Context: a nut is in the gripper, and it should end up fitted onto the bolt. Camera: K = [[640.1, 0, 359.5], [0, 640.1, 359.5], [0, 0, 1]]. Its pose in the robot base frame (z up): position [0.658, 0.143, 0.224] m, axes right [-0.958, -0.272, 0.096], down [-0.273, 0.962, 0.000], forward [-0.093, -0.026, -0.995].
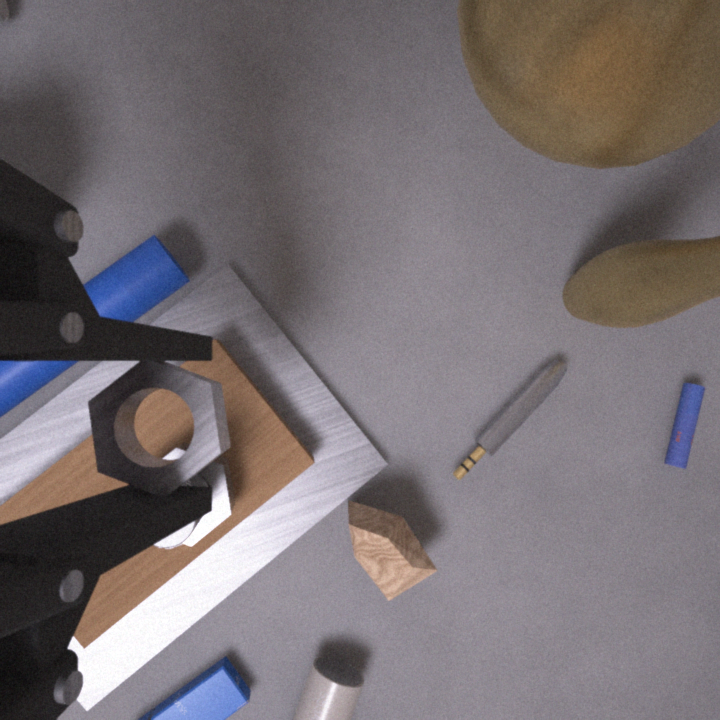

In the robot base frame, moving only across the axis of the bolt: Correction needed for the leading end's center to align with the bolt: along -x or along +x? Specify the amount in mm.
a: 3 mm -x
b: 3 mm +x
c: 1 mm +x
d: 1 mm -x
a
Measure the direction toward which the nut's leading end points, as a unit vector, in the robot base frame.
[-0.06, 0.02, -1.00]
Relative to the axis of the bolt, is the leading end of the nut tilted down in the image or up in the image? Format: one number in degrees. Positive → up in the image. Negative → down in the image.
-2
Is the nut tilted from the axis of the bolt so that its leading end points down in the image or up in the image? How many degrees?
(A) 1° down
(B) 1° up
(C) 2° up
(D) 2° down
D
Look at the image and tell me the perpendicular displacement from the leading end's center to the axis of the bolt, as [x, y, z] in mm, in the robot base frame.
[-2.7, 26.4, 0.0]
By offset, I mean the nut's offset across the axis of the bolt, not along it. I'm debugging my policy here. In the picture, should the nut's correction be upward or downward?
Downward
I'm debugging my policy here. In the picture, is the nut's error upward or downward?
Upward
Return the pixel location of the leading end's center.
[170, 423]
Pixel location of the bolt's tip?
[165, 518]
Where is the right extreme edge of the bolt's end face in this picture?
[194, 517]
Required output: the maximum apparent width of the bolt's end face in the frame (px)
58
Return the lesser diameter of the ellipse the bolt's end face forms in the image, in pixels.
56
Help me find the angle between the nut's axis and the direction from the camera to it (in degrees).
14
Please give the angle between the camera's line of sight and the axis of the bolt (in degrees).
17
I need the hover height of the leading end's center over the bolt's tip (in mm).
17
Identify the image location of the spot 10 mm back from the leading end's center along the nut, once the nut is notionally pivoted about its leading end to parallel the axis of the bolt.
[161, 428]
